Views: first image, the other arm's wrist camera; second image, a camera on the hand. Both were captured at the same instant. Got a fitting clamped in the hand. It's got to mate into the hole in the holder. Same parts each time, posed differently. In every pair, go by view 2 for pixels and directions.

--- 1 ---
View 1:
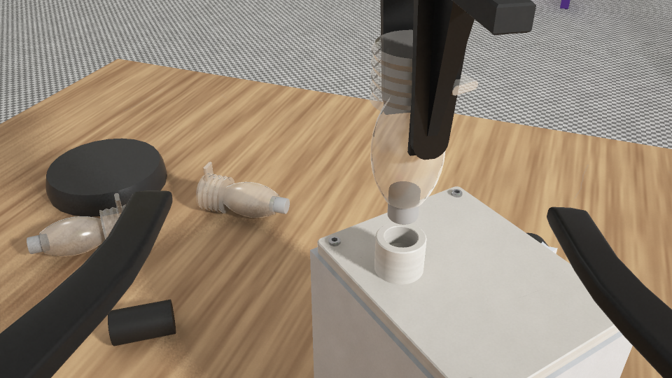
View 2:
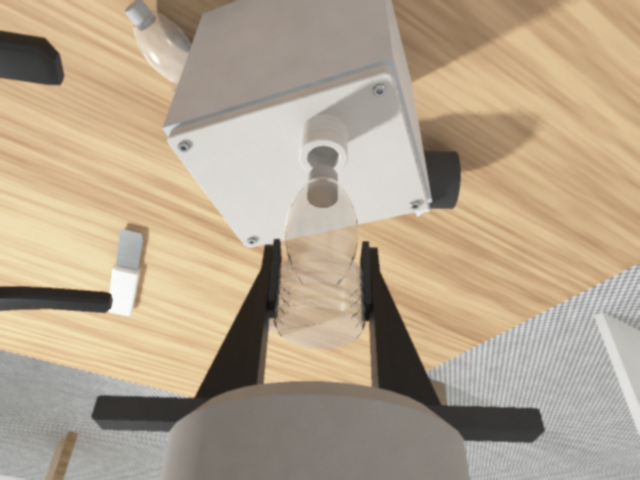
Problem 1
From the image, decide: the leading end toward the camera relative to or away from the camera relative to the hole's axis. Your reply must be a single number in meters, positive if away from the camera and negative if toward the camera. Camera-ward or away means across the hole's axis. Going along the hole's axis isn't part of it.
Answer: 0.000
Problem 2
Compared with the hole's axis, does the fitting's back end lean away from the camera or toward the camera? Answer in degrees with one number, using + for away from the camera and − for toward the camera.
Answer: 0
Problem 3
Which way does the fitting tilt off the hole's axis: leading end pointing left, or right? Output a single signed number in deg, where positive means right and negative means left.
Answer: 0
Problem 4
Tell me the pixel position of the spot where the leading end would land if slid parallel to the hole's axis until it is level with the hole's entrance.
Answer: (323, 158)
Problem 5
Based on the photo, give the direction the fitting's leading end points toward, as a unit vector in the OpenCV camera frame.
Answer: [0.03, -0.77, 0.64]

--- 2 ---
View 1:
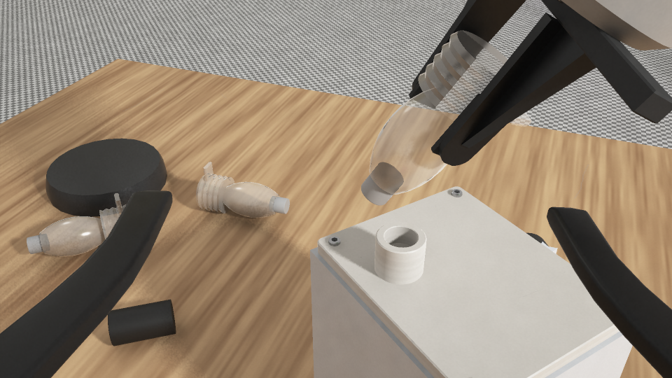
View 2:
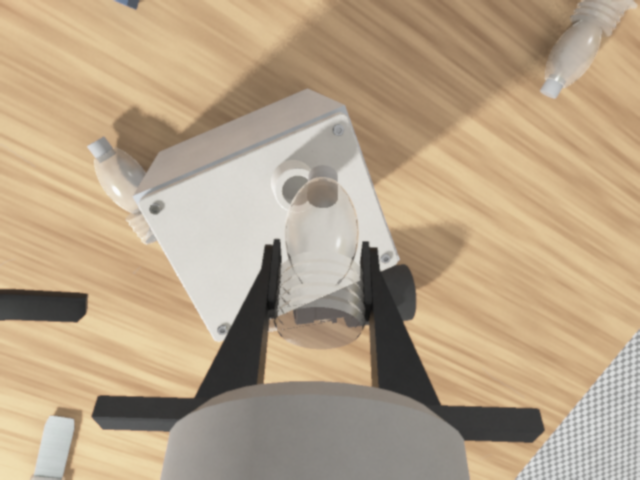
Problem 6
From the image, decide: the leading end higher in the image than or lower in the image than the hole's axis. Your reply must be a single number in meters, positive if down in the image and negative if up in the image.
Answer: -0.009
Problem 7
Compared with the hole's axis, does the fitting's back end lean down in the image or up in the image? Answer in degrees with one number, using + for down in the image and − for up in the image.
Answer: 30
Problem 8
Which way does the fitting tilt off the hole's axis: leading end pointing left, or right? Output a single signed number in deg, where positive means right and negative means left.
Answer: 10
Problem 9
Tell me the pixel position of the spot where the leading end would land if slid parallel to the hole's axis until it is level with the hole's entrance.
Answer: (316, 167)
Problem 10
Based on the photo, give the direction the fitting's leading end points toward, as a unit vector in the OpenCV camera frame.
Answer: [0.03, -0.77, 0.64]

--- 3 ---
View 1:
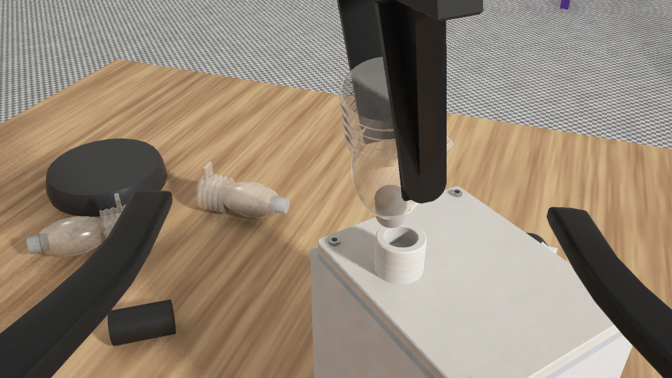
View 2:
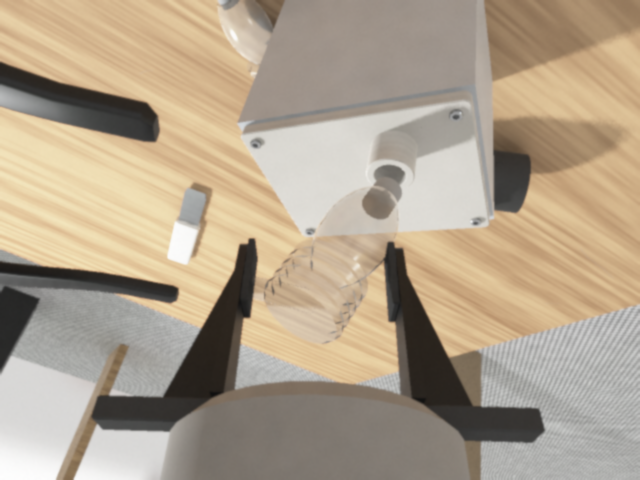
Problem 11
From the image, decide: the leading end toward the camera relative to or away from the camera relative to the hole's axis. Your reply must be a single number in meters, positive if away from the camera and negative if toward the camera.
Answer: -0.004
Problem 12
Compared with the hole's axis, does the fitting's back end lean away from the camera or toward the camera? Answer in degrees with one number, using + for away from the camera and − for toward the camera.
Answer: -10
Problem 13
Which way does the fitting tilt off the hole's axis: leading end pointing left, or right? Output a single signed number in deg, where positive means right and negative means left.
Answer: 19
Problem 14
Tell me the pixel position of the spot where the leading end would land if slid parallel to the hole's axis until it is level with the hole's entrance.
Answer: (391, 168)
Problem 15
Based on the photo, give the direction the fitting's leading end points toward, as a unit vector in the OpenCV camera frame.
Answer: [0.49, -0.62, 0.60]
